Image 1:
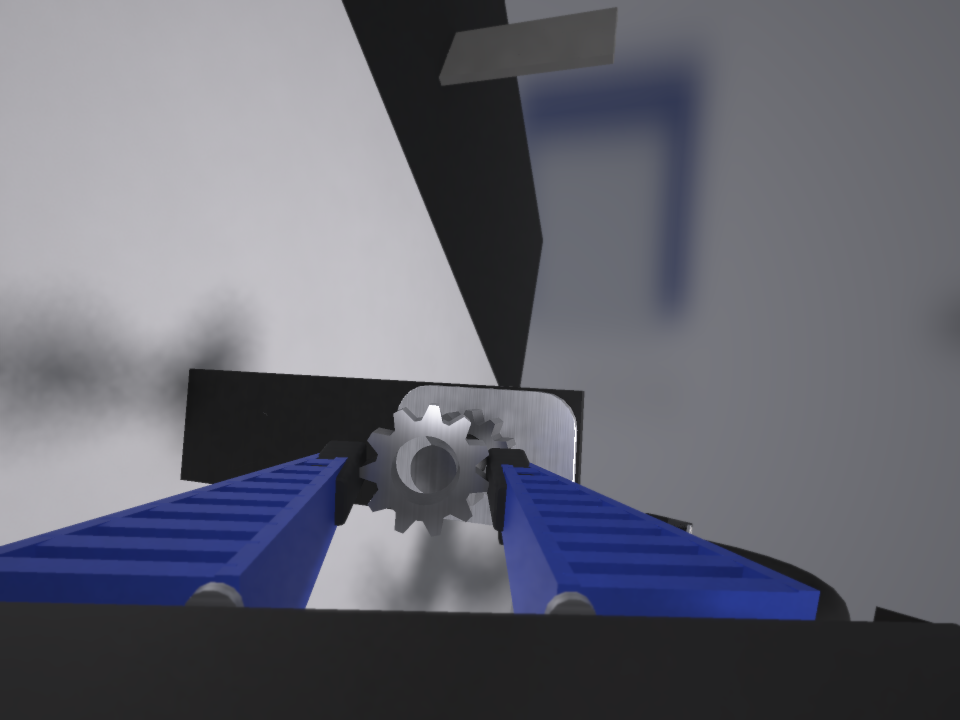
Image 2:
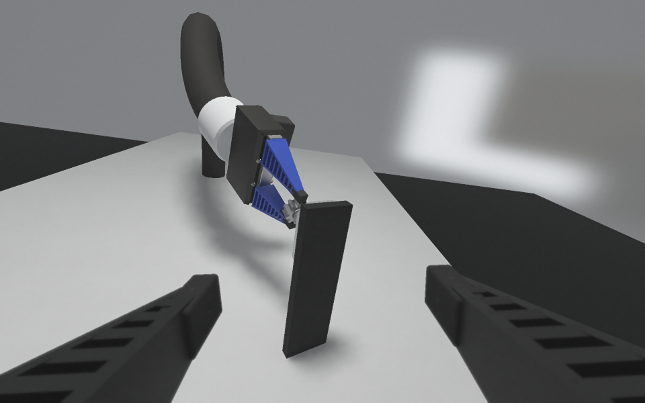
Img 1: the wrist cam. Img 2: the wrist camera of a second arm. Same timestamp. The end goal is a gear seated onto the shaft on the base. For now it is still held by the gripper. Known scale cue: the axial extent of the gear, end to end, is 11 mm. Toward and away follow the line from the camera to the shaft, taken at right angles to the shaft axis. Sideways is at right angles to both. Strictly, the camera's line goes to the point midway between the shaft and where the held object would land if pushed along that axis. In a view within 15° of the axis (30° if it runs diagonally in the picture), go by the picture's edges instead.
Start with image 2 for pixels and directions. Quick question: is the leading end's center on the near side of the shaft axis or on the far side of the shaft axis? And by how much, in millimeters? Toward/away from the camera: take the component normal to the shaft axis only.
1.8 mm to the far side

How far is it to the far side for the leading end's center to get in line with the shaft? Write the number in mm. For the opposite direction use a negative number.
-1.8

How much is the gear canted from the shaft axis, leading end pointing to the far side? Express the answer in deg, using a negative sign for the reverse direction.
14

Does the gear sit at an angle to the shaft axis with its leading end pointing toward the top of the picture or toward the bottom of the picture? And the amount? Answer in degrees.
15° down

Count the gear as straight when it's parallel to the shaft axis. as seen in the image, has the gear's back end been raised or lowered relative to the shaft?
it's been raised.

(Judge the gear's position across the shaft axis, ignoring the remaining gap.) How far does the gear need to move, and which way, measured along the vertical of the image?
2.7 mm toward the bottom

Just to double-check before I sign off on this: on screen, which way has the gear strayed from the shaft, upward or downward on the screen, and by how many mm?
Upward, 2.7 mm
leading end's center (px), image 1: (427, 462)
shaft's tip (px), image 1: (433, 470)
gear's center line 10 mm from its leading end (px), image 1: (425, 469)
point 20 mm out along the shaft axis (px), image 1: (399, 484)
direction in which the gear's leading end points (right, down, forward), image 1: [-0.07, 0.04, 1.00]
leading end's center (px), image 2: (299, 213)
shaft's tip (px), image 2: (299, 217)
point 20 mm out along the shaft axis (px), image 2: (290, 209)
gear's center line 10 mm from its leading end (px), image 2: (295, 207)
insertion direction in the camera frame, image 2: [0.53, 0.38, -0.76]
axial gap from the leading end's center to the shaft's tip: 6.3 mm
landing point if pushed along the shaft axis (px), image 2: (302, 216)
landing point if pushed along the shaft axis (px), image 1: (436, 458)

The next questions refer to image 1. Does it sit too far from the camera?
No.

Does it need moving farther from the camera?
Yes.
